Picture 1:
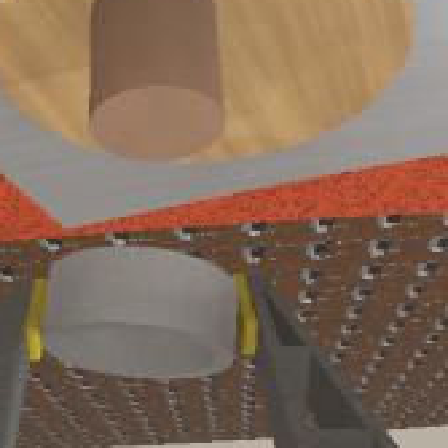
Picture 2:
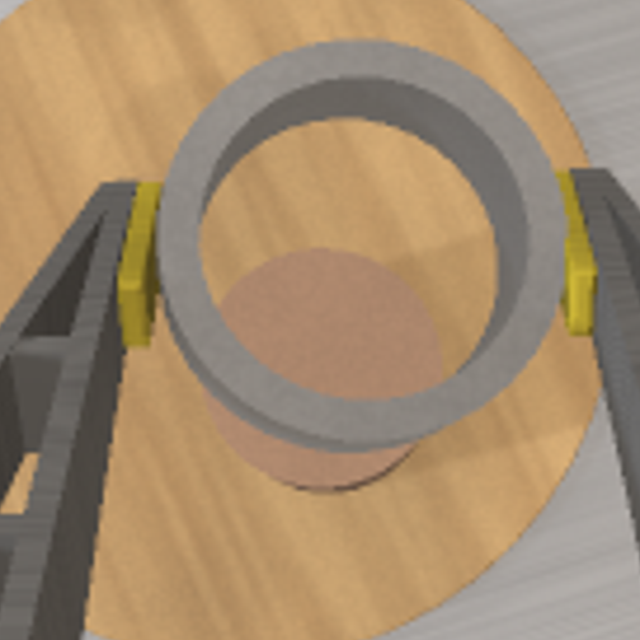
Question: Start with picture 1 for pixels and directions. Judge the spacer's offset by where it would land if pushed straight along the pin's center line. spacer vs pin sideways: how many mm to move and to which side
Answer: 3.5 mm, right
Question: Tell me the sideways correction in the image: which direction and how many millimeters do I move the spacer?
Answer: Right, 3.5 mm
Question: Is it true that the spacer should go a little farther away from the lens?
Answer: No
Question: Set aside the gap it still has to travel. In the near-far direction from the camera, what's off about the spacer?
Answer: It's too far from the camera.
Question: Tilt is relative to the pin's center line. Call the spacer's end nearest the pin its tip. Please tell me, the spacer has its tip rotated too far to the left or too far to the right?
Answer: Too far to the right.
